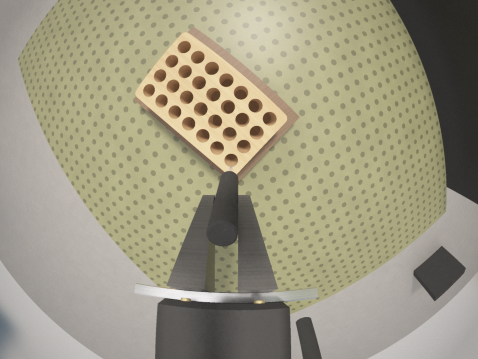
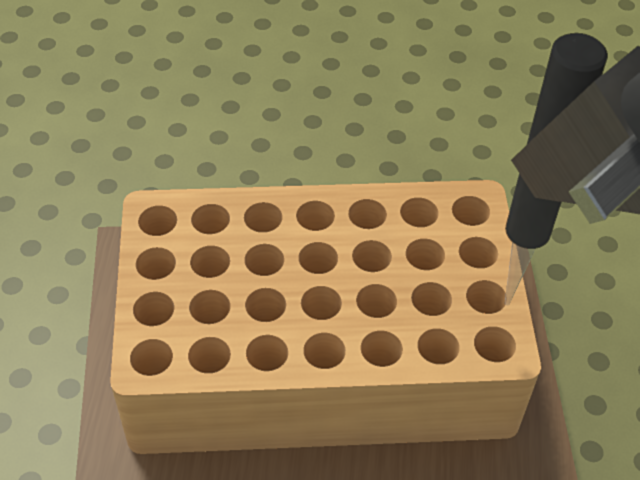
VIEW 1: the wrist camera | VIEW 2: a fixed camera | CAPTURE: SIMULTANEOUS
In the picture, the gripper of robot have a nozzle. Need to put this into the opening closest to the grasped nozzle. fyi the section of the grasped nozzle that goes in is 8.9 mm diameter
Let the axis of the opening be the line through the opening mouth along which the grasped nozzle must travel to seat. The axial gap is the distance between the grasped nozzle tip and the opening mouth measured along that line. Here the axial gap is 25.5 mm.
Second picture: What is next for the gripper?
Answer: It's lined up and straight, so guide it straight in.
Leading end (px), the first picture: [231, 165]
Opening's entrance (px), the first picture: [231, 160]
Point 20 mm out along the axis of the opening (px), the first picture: [230, 164]
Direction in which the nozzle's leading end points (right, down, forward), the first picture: [0.00, -0.32, 0.95]
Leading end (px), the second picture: [507, 303]
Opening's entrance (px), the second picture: [494, 344]
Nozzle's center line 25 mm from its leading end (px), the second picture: [519, 261]
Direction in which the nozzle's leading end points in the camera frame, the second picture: [-0.02, 0.60, 0.80]
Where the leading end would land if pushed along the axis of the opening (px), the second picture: [495, 341]
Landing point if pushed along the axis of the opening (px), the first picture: [232, 160]
